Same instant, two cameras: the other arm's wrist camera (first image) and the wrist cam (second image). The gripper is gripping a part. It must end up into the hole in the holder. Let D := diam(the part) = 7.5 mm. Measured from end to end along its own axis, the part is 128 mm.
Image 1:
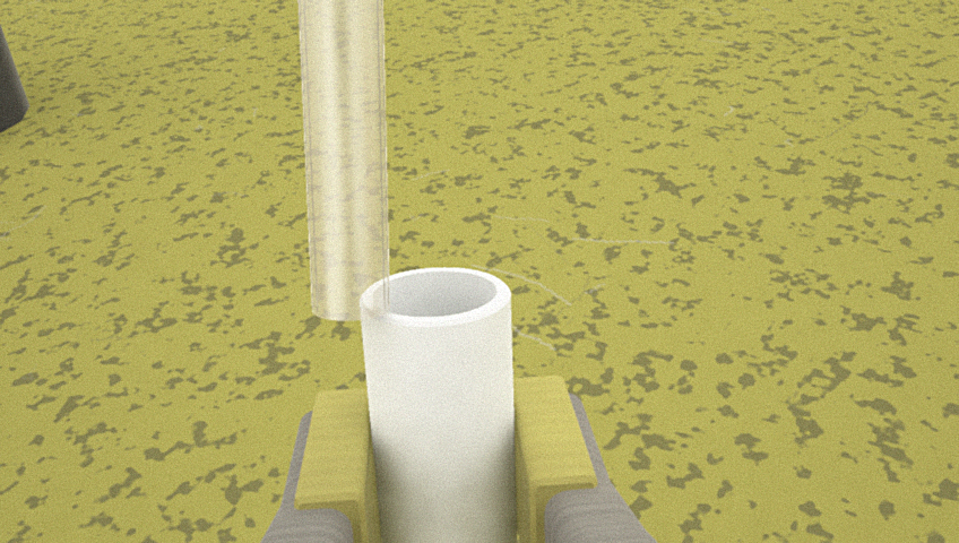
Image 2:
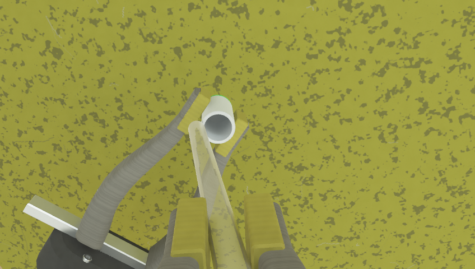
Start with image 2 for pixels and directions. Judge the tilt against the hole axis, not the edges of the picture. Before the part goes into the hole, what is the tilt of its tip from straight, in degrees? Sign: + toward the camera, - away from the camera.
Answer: -4°
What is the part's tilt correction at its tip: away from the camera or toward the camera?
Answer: The tip needs 4° toward the camera.
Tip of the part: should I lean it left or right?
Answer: Right.
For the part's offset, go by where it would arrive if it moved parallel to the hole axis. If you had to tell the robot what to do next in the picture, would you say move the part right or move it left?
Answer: I'd say move it right.
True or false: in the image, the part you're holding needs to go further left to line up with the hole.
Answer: False
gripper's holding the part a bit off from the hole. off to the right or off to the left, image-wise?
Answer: to the left
